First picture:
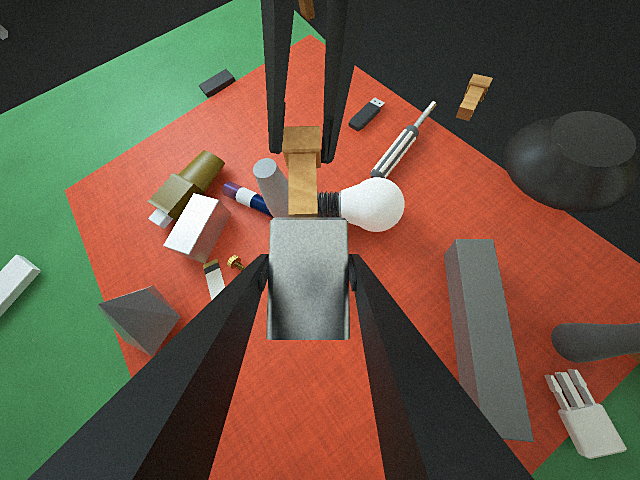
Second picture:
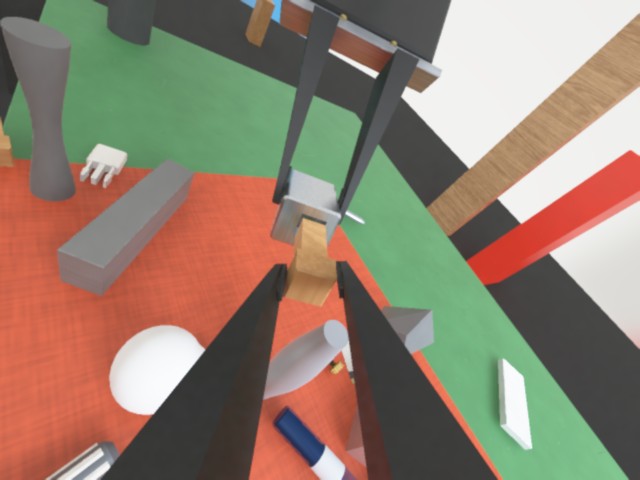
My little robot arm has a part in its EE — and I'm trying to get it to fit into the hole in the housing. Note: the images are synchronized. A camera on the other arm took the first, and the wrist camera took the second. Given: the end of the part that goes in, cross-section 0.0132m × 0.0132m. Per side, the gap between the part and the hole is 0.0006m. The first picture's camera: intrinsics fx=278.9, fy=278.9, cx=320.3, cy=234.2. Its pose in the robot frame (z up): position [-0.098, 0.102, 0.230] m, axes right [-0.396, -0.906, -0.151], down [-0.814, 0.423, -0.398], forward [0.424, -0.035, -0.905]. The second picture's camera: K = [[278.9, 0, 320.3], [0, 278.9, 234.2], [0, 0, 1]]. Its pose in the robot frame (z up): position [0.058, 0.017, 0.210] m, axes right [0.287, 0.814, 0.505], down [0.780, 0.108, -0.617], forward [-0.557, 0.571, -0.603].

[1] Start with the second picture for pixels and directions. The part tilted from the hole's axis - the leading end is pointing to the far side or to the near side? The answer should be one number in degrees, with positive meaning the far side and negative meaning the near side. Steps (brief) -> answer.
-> Leading end at (310, 231)
30 mm back along its center line: (309, 266)
If it were straight, that would be at (309, 262)
The difference has a component of 4.8 px to the far side
At about 1.76 px/mm, that's 4.8 / 1.76 = 2.7 mm
Its back end leans asin(2.7 / 30) = 5° that way, so its leading end points to the near side
Answer: -5

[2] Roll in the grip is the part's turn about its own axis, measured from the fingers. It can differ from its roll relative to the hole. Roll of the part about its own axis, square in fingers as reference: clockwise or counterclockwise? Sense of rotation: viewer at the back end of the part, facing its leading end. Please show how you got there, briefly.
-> Across its leading end, its midline runs from (298, 227) to (321, 234)
Square in the fingers, that would run from (298, 231) to (321, 230)
So it's rolled about 24° clockwise
Answer: clockwise

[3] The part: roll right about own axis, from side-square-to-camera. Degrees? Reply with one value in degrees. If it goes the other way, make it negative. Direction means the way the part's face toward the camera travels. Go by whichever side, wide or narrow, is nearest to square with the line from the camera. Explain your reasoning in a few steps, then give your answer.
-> Across its leading end, its midline runs from (298, 227) to (321, 234)
Square to the camera, that would run from (298, 231) to (321, 231)
So it's rolled about 20° right
Answer: 20

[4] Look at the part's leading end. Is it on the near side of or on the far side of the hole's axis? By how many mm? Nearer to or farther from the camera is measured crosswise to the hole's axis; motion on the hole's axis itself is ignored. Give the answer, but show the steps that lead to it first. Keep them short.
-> The second picture: leading end at (310, 231), hole at (309, 228)
The first picture: leading end at (303, 218), hole at (304, 223)
Let g be the gap along the axis, d the offset away from the second picture's camera, and s the offset to the right in the second picture
s ≈ 0.1 mm
In the second picture it looks 1.3 mm out along the axis: 0.47 g + 0.88 d = 1.3
In the first picture it looks 2.6 mm out along the axis: 0.98 g - 0.2 d + 0.06 s = 2.6
Solving: g = 2.7 mm, d = 0.1 mm
Answer: 0.1 mm to the far side
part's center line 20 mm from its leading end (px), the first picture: (303, 180)
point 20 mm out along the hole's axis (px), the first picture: (304, 183)
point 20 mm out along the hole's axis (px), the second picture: (309, 247)
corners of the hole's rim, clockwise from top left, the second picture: (302, 213), (326, 222), (317, 243), (293, 235)
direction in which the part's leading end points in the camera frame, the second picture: [-0.02, -0.56, 0.83]
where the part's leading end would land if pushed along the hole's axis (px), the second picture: (310, 229)
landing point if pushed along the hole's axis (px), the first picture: (303, 223)

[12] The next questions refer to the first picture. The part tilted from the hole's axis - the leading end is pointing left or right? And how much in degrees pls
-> 1° right
